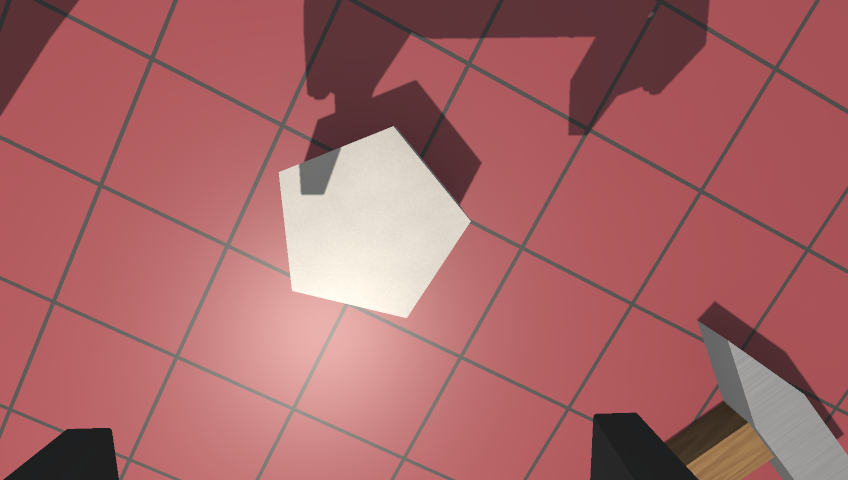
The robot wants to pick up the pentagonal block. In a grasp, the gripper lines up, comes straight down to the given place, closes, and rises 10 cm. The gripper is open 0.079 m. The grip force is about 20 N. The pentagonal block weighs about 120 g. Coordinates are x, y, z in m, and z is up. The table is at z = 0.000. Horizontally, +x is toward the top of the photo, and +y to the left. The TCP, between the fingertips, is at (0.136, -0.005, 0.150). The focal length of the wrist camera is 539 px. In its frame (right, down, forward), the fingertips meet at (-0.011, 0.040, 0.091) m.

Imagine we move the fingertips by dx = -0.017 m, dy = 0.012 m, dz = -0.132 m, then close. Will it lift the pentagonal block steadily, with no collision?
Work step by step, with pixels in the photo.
Open fingertips: (264, 316) and (455, 311)
Their height above the table: 0.018 m
Way in: clear.
The fingers overlap it by 0.025 m from their tips.
They only catch its edge, so the first finger pushes it aside.
Answer: No

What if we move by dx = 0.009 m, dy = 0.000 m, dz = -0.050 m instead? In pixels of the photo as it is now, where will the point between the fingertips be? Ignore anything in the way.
(375, 321)

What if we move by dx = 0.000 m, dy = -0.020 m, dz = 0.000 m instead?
(473, 473)

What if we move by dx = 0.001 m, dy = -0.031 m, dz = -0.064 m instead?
(486, 331)

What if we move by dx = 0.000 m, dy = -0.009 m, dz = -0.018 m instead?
(411, 418)
